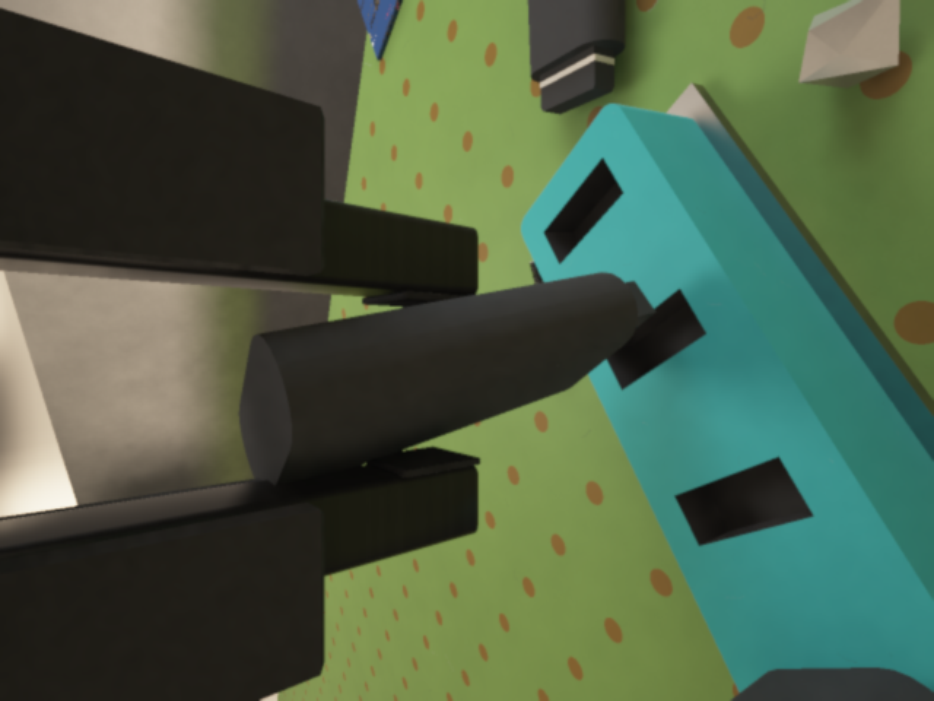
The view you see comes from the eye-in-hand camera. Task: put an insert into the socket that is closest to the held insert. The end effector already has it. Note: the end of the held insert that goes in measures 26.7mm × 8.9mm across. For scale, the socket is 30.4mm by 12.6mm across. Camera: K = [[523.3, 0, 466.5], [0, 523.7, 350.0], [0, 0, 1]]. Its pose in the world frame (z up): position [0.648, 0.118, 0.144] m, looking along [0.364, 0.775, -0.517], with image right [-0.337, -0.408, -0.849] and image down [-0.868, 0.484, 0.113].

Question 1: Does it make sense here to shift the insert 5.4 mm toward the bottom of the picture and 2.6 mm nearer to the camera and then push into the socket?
Not yet. Swing the insert's back end 6° toward the top of the picture and 3° further from the camera, pivoting on its tip. Then make that move, and push it straight in.
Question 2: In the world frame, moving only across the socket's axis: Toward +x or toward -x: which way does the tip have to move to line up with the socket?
-x
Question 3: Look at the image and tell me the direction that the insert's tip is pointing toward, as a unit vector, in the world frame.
[0.12, 0.01, -0.99]
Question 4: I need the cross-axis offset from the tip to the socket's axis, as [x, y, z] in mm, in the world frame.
[-6.0, -0.2, 0.0]
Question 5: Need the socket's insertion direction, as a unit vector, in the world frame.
[0.00, 0.00, -1.00]
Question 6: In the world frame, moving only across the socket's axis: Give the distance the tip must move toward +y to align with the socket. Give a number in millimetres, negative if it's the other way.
-0.2
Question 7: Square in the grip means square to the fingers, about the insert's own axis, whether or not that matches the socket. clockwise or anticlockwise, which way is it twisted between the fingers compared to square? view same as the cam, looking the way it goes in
anticlockwise
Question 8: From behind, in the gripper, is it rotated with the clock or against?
against
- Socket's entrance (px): (648, 342)
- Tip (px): (612, 326)
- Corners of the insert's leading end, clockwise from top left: (574, 339), (635, 282), (656, 311), (591, 365)
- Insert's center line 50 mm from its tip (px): (448, 372)
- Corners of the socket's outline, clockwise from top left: (601, 350), (679, 288), (706, 333), (621, 390)
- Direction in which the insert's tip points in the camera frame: [0.80, -0.21, 0.56]
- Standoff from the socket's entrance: 9.4 mm
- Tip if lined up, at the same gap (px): (623, 346)
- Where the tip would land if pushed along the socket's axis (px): (637, 323)
